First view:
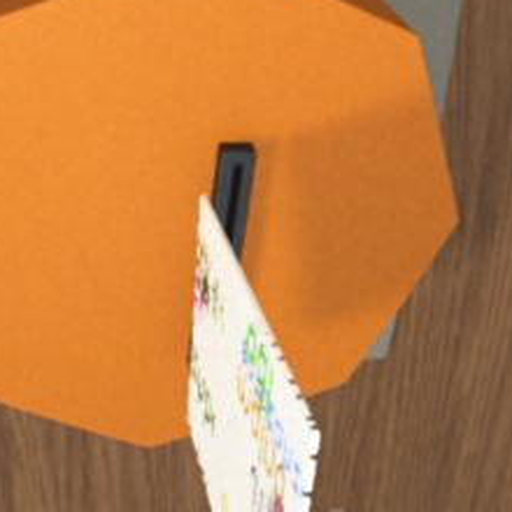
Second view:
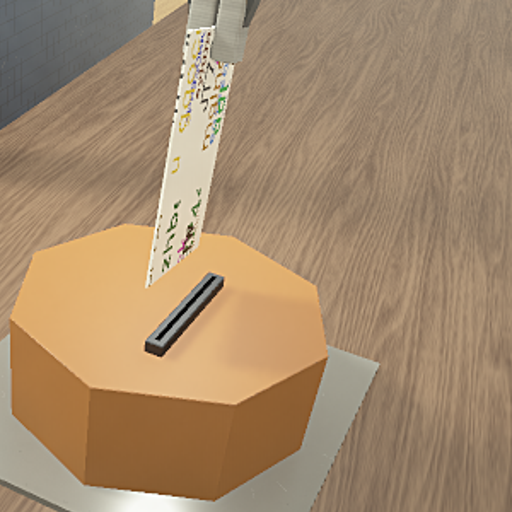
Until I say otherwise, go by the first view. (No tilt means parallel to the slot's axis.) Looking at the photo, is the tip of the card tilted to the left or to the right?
To the left.
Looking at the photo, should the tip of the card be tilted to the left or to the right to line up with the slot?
To the right.
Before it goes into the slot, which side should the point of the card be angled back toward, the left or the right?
It should be angled back toward the right.
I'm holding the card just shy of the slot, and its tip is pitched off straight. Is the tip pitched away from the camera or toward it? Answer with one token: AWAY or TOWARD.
AWAY
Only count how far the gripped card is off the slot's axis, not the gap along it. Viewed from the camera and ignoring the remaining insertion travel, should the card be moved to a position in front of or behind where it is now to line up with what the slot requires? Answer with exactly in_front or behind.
behind
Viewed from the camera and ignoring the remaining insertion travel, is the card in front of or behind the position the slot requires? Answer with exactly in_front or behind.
in_front
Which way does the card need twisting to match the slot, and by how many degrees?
Clockwise, 3°
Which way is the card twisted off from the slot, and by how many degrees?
Counterclockwise, 3°
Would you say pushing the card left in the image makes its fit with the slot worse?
Yes
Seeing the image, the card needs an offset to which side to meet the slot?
The right
